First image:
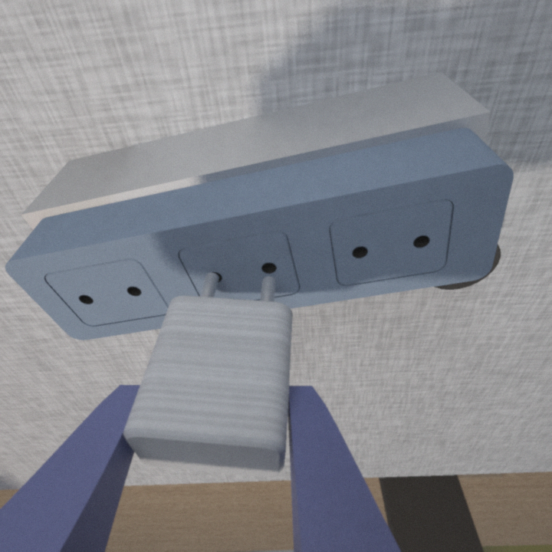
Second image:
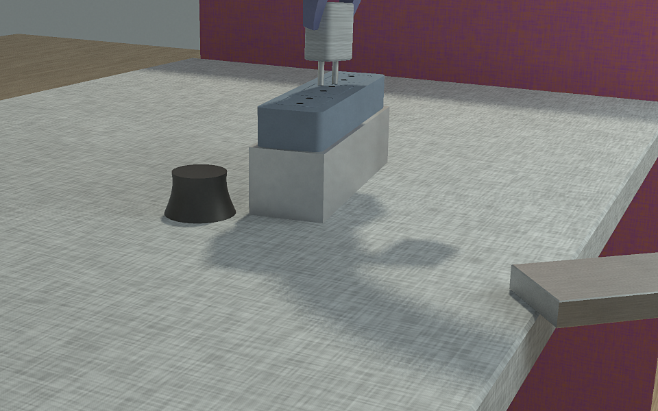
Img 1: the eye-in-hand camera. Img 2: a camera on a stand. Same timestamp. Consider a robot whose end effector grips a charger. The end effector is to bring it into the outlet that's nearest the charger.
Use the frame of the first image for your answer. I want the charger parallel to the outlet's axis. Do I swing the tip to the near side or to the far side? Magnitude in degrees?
far side, 3°

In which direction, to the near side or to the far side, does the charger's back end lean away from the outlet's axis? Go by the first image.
far side

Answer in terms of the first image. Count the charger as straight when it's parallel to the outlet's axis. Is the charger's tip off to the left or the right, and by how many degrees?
The right, 4°

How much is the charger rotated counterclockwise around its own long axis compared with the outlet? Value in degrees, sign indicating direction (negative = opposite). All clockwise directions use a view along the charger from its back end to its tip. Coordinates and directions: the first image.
-14
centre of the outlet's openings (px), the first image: (241, 272)
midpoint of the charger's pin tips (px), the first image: (240, 278)
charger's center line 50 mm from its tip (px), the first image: (211, 429)
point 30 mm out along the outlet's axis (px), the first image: (235, 346)
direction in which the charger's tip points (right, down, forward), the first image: [0.08, -0.71, 0.70]
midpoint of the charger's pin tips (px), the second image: (327, 85)
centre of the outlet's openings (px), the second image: (327, 88)
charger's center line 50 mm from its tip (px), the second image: (329, 11)
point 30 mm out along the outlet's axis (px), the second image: (328, 45)
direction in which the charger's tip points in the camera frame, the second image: [-0.03, 0.98, 0.21]
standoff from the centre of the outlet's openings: 2.6 mm
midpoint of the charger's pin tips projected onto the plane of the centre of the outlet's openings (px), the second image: (327, 88)
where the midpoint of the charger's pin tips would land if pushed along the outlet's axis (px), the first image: (241, 272)
